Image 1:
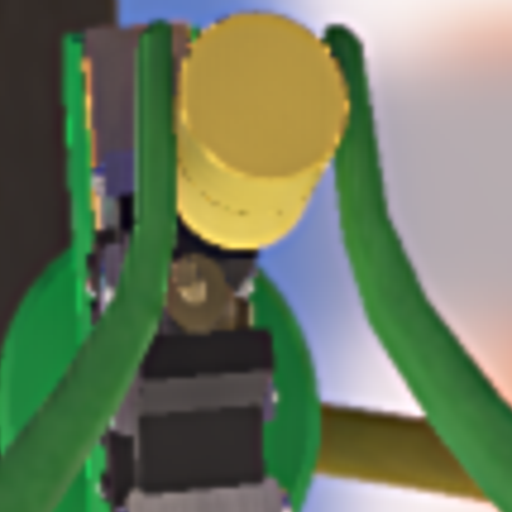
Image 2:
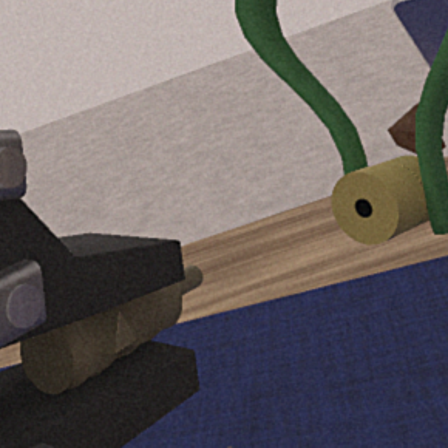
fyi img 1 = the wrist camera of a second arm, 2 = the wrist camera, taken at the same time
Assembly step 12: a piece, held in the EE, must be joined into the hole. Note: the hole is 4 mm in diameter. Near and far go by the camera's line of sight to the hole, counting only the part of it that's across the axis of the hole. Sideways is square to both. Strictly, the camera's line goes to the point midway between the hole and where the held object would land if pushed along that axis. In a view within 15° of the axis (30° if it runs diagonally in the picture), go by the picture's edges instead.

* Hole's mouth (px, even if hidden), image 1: (237, 169)
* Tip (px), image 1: (184, 274)
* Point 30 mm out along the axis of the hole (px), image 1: (214, 239)
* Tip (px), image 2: (194, 275)
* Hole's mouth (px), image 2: (363, 208)
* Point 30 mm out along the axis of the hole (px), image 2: (282, 240)
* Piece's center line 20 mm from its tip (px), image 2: (126, 313)
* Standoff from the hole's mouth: 52.7 mm
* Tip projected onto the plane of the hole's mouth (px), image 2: (354, 211)
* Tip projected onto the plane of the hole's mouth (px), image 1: (214, 163)
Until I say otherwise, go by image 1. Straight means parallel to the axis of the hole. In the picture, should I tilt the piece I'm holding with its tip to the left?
No
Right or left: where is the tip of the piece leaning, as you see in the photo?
left
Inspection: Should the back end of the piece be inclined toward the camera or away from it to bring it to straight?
The back end should be inclined 5° toward the camera.
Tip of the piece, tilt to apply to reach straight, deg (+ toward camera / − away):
-5°
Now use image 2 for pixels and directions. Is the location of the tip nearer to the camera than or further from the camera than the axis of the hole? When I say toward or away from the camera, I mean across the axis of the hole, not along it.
Further
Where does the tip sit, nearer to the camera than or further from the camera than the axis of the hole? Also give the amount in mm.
2.4 mm further
